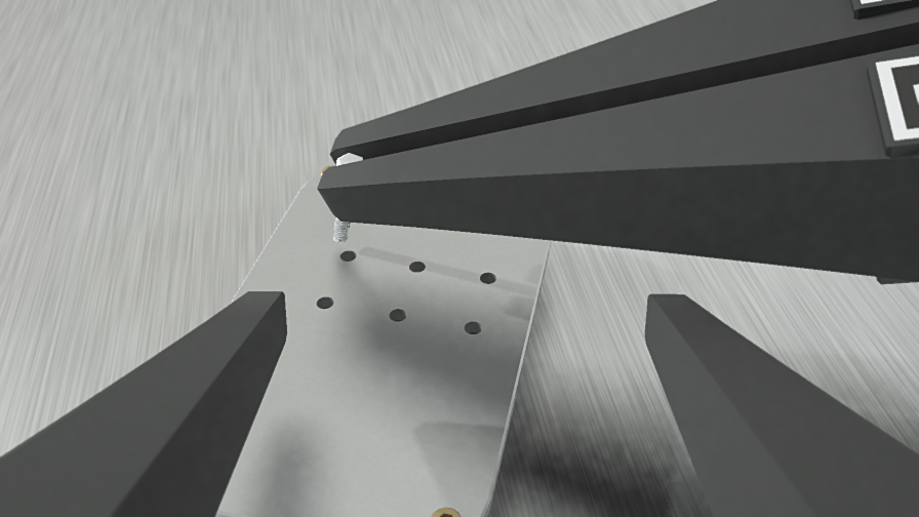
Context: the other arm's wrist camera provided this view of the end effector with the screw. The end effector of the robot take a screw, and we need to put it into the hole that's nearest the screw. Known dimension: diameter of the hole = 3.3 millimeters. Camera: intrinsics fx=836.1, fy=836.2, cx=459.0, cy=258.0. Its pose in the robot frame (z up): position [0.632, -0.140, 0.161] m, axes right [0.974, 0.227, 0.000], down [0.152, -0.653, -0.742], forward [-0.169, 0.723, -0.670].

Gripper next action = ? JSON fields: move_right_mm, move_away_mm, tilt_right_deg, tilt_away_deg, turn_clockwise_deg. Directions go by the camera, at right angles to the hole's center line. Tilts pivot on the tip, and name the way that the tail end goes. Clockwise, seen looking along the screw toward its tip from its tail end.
{"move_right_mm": 1.1, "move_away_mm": -3.2, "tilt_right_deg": -10, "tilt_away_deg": 13, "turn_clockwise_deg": 0}

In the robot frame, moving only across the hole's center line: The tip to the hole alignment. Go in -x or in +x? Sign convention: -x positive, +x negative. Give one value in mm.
-2

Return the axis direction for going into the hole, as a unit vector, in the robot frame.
[0.00, 0.00, -1.00]

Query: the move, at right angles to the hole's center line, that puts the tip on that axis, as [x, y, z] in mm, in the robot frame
[2.3, -2.5, 0.0]

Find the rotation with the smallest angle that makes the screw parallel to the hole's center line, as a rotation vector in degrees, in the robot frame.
[-8, -14, 0]
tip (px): [340, 237]
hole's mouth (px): [348, 256]
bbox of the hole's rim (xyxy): [340, 250, 356, 261]
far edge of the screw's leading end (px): [339, 231]
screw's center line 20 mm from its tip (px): [350, 171]
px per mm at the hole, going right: 5.0
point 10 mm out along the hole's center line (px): [343, 217]
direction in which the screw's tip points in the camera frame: [-0.20, 0.59, 0.78]
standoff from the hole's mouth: 2 mm
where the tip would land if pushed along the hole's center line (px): [341, 246]
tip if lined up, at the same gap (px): [347, 247]
